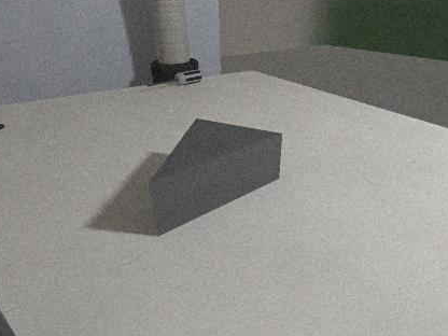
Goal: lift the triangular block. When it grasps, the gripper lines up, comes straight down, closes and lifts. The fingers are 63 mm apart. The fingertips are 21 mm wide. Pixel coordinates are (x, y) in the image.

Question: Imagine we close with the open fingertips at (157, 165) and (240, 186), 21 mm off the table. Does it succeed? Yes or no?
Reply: Yes
